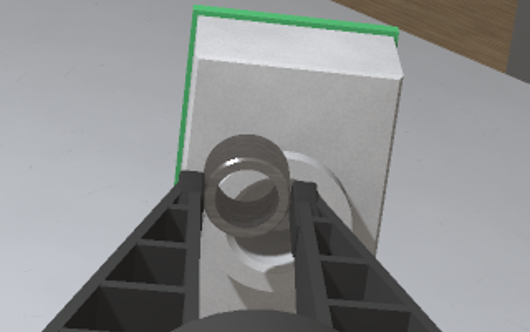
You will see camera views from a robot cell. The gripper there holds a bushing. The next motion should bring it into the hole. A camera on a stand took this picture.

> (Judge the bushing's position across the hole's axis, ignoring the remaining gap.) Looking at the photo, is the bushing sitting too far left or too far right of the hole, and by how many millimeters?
Too far left, 8 mm

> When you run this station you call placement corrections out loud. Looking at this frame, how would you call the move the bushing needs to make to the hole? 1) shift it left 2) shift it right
2

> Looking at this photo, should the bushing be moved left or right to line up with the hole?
It should be moved right.

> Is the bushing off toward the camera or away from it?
toward
